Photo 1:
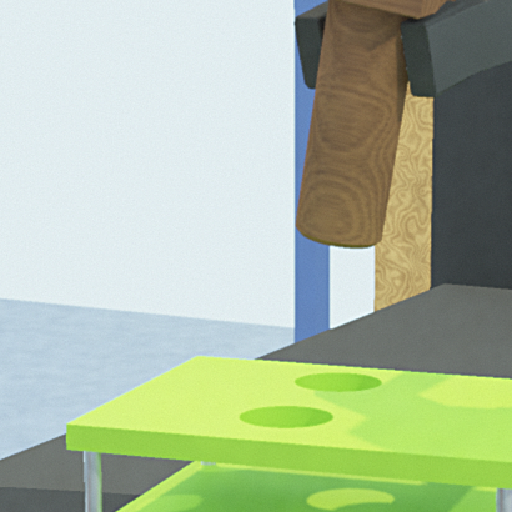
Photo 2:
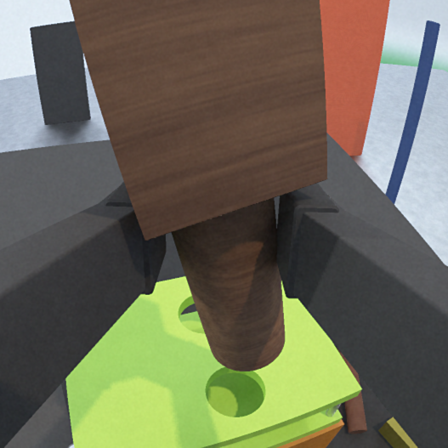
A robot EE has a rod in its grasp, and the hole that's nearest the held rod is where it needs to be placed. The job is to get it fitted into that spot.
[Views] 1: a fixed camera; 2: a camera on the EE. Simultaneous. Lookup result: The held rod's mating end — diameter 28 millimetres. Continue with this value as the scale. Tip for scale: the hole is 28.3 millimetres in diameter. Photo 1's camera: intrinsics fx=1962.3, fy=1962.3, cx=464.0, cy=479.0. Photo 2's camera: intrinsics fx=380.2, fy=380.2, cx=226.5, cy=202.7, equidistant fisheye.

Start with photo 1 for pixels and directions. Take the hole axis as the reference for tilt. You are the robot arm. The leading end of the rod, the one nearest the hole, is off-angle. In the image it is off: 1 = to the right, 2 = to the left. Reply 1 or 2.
2

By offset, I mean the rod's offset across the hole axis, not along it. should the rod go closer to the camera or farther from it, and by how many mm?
closer to the camera, 3.2 mm

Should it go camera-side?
Yes.

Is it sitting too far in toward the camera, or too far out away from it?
Too far out away from it

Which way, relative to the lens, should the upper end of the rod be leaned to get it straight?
Away from the lens

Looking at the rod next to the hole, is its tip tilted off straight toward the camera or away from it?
Its tip is tilted off away from the camera.
